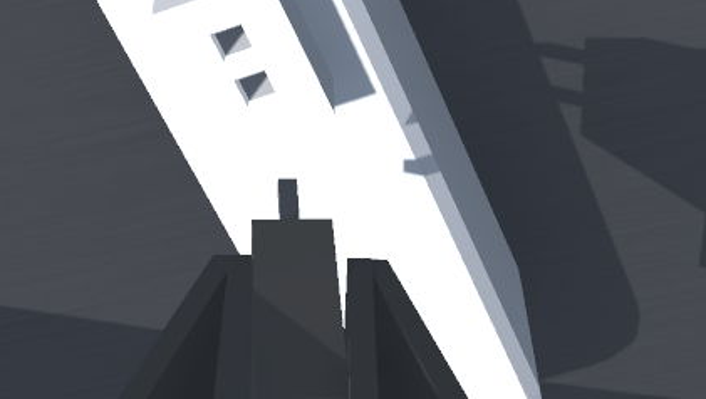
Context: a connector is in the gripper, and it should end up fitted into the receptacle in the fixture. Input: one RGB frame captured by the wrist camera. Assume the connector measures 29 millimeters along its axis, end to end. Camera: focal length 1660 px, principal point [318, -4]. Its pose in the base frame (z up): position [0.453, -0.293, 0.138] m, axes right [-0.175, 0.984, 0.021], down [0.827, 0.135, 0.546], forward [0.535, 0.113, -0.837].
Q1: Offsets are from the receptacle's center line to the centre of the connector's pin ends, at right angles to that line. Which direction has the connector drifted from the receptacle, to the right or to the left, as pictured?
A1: It has drifted to the right.
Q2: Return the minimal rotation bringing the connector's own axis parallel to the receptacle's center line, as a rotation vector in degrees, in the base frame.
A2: [1, 6, 0]
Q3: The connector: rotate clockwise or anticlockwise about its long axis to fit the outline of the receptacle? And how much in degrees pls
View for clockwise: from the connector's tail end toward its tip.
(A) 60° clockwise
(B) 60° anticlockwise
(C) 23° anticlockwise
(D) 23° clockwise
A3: C
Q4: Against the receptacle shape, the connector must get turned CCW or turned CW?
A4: CCW
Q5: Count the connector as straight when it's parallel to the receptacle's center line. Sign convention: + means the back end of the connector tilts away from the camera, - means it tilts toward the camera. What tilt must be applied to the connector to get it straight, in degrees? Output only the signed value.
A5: +6
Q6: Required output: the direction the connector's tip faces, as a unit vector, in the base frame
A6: [0.10, -0.01, -0.99]
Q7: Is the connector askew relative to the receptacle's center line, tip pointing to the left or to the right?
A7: left
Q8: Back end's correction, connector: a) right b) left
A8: b
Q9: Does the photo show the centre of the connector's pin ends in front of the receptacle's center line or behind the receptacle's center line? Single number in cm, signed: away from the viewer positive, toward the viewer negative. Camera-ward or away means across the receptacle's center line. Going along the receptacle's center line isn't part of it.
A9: +0.78
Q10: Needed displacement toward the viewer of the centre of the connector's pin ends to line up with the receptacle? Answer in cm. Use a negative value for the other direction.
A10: +0.78
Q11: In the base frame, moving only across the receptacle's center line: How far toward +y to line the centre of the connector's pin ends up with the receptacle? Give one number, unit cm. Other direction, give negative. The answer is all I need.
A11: -0.47
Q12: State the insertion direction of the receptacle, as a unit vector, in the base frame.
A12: [0.00, 0.00, -1.00]
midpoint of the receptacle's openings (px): [245, 65]
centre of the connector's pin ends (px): [286, 211]
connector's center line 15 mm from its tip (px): [293, 329]
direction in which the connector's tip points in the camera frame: [-0.05, -0.46, 0.89]
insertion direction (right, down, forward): [-0.02, -0.55, 0.84]
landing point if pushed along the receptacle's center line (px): [286, 139]
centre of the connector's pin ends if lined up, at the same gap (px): [243, 135]
